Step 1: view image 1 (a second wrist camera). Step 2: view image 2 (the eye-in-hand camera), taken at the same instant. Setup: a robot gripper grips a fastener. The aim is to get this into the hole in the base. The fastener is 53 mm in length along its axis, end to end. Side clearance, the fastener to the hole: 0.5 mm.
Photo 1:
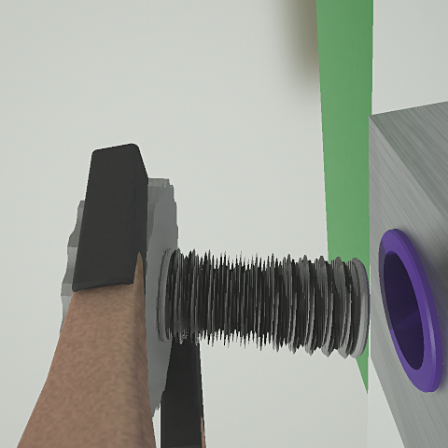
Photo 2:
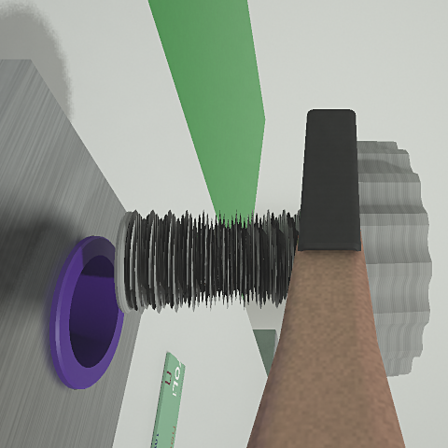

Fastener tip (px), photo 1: (359, 308)
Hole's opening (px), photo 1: (401, 308)
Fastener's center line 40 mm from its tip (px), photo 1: (158, 294)
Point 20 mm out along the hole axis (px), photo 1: (287, 323)
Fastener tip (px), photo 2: (124, 261)
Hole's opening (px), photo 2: (96, 310)
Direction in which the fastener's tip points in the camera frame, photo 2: [-0.98, -0.01, -0.20]
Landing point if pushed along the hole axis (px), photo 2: (95, 261)
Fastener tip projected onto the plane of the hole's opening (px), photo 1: (388, 304)

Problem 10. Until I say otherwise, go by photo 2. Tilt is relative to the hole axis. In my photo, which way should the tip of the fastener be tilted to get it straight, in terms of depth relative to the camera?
Away from the camera

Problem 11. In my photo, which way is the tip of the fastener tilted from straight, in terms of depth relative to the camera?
Toward the camera

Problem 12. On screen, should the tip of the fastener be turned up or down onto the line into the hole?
up

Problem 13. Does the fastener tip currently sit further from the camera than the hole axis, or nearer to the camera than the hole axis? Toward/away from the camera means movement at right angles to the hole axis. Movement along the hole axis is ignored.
Nearer

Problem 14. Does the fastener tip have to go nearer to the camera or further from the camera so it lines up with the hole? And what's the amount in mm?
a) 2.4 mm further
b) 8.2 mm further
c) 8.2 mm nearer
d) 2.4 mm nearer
a

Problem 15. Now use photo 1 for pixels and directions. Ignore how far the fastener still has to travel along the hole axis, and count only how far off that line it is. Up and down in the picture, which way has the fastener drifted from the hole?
Up

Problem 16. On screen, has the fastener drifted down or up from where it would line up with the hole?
Up
